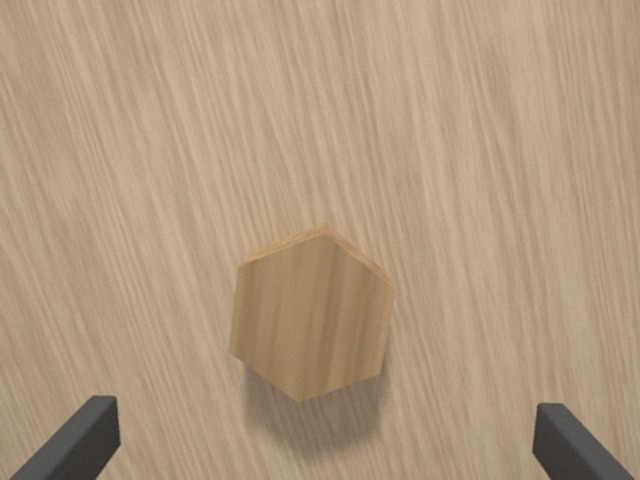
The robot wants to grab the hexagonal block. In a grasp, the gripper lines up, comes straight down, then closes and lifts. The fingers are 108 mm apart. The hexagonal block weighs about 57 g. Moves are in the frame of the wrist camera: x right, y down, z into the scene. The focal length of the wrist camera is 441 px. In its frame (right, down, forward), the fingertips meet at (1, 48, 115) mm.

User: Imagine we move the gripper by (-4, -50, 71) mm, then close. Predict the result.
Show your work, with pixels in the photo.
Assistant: Open fingertips: (187, 233) and (442, 236)
Their height above the table: 11 mm
Way in: clear.
The fingers overlap it by 18 mm from their tips.
They meet a corner or a slope.
That's too steep for friction to hold.
Answer: It slips out as the fingers close.

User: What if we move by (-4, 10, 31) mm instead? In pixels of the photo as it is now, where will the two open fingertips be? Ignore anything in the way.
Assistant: (149, 412) and (476, 418)

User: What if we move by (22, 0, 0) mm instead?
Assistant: (201, 420) and (616, 427)
